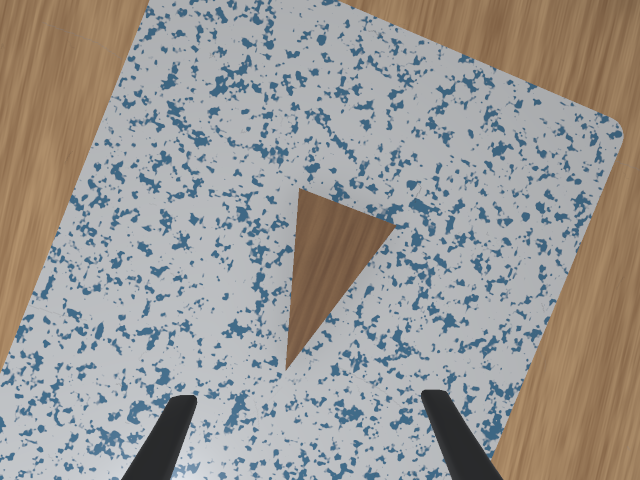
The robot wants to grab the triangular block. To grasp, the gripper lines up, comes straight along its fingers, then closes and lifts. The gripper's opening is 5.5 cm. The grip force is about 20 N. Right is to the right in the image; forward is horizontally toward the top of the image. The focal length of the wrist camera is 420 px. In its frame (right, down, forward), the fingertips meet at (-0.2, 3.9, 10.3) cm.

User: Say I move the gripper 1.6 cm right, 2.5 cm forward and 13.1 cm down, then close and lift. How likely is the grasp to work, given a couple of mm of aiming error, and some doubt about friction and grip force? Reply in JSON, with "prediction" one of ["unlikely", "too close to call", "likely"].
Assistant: {"prediction": "likely"}

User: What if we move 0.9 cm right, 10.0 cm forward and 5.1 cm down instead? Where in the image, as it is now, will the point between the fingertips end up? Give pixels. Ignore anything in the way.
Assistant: (334, 68)

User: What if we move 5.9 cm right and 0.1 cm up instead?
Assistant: (550, 397)
